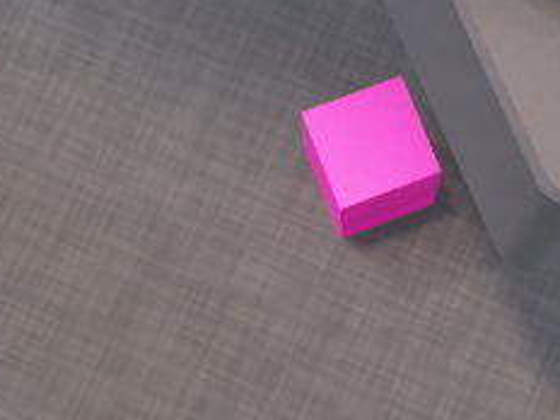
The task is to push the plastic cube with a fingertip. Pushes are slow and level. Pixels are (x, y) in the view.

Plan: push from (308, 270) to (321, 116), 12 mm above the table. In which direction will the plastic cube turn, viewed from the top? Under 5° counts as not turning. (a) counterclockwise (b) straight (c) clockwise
c
